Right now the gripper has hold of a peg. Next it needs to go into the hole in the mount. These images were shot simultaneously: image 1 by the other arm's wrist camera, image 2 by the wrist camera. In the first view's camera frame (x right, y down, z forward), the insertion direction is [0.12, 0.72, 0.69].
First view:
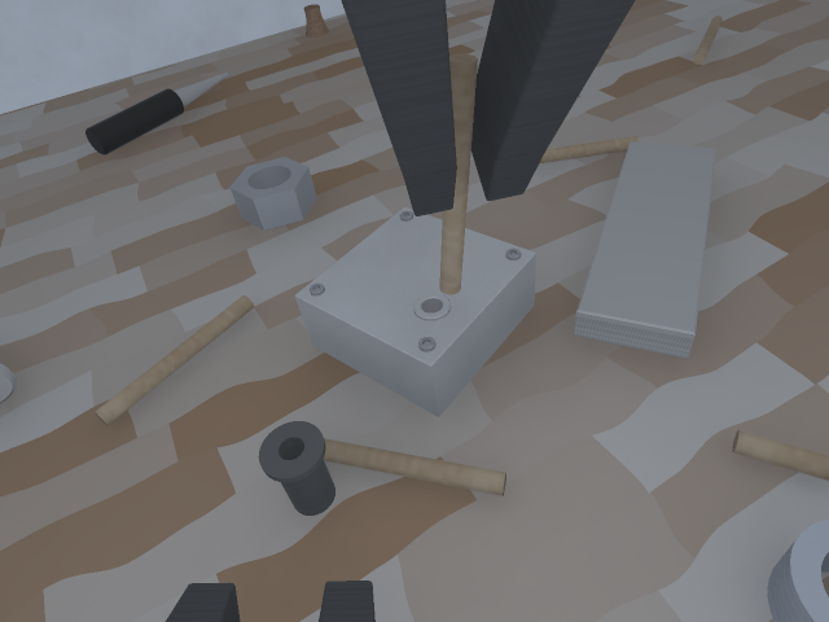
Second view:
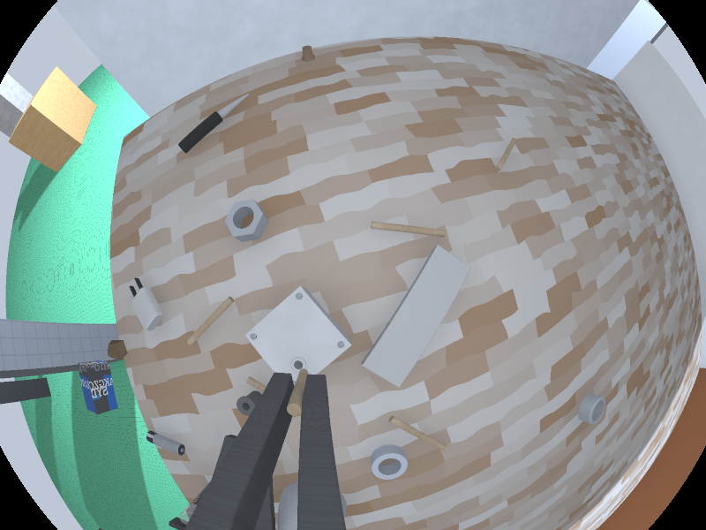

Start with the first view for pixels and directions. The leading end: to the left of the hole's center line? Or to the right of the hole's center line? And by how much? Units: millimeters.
Right, 6.0 mm
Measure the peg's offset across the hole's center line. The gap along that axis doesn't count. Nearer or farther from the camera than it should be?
nearer
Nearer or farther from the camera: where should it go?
farther
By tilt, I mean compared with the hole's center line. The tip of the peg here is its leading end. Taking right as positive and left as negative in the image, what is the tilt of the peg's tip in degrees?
-7°
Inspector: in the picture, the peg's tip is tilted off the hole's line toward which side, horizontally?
Left
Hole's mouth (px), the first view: (431, 304)
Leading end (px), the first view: (450, 287)
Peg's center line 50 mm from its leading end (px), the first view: (459, 123)
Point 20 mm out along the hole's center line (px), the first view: (425, 253)
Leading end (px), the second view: (303, 373)
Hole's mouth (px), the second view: (298, 365)
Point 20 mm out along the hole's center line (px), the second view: (291, 371)
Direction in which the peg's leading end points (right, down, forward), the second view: [-0.12, 0.17, 0.98]
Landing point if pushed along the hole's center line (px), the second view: (305, 370)
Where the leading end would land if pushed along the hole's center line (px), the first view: (452, 308)
